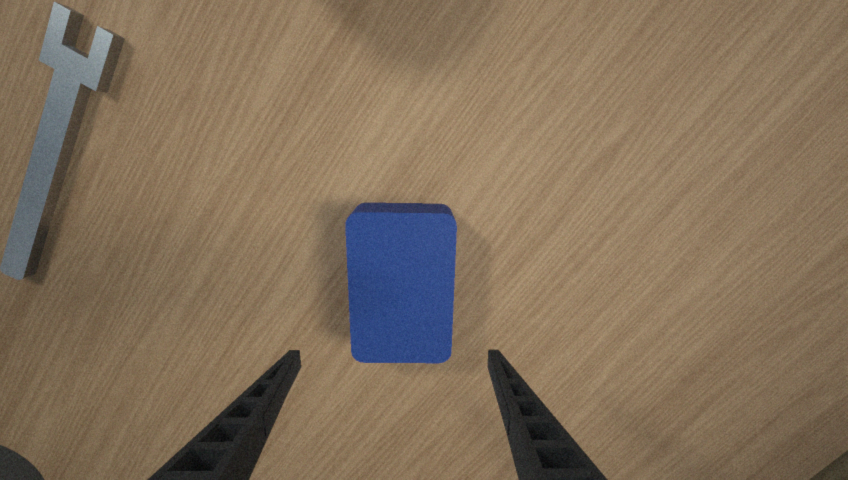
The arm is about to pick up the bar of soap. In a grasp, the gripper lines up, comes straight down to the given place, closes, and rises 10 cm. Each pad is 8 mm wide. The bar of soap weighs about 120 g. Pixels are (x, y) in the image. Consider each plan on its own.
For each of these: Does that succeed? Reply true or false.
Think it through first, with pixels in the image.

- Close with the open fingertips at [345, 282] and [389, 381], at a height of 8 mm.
Way in: clear.
The fingers overlap it by 20 mm from their tips.
They meet a corner or a slope.
That's too steep for friction to hold.
Answer: false

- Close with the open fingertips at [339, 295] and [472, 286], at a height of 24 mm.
Way in: clear.
The fingers overlap it by 3 mm from their tips.
Width at the pads: 60 mm
Once gripped, the pads press on it about 5° from head-on.
Weight: about 120 g
Center of mass: [402, 283], 1 mm horizontally from the middle of where it's gripped
The pads can hold that.
Answer: true

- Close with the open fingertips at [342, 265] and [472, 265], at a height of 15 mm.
Way in: clear.
The fingers overlap it by 12 mm from their tips.
Width at the pads: 59 mm
Once gripped, the pads press on it head-on.
Weight: about 120 g
Center of mass: [402, 283], 12 mm horizontally from the middle of where it's gripped
The pads can hold that.
Answer: true

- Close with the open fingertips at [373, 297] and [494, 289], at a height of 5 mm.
Way in: a finger hits the bar of soap at [368, 308].
Answer: false

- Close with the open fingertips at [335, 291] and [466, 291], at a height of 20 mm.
Way in: clear.
The fingers overlap it by 7 mm from their tips.
Width at the pads: 59 mm
Once gripped, the pads press on it head-on.
Weight: about 120 g
Center of mass: [402, 283], 3 mm horizontally from the middle of where it's gripped
The pads can hold that.
Answer: true

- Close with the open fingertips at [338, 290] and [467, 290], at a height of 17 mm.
Way in: clear.
The fingers overlap it by 11 mm from their tips.
Width at the pads: 59 mm
Once gripped, the pads press on it head-on.
Weight: about 120 g
Center of mass: [402, 283], 3 mm horizontally from the middle of where it's gripped
The pads can hold that.
Answer: true
